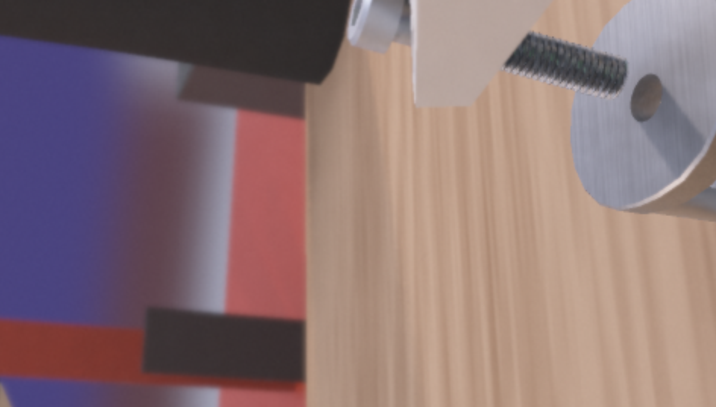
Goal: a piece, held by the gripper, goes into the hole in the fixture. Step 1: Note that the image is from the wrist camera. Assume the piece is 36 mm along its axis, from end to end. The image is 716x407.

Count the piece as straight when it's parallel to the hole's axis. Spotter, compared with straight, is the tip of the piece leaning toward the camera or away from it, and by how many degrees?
Toward the camera, 8°
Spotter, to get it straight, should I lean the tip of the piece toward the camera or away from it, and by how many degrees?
Away from the camera, 8°
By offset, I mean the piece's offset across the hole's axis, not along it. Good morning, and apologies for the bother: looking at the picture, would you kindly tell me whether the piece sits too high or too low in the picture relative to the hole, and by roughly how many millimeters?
Too high, by 1.6 mm
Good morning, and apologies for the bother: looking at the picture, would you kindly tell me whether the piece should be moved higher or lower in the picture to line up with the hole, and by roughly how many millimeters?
Lower, by 1.6 mm
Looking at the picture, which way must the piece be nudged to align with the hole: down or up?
Down
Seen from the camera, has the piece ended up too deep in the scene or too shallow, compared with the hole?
Too deep
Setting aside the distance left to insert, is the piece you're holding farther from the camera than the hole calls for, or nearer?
Farther
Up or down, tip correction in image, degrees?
Up 4°
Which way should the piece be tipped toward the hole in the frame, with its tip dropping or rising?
rising
